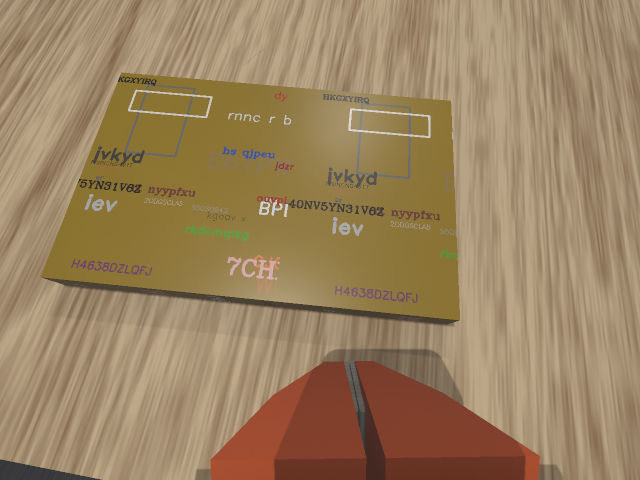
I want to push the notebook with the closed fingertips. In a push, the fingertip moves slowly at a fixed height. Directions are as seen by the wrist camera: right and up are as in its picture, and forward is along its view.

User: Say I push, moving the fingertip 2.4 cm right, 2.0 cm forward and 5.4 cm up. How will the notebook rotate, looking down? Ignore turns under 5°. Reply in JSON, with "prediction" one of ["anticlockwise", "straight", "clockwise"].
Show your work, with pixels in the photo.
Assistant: The push goes from (348, 386) to (407, 217).
In the photo, it goes mostly up.
The center of mass is at (269, 187).
The push's line passes right of the center of mass.
Pushing up, right of the center of mass, turns it counterclockwise.
Answer: {"prediction": "anticlockwise"}
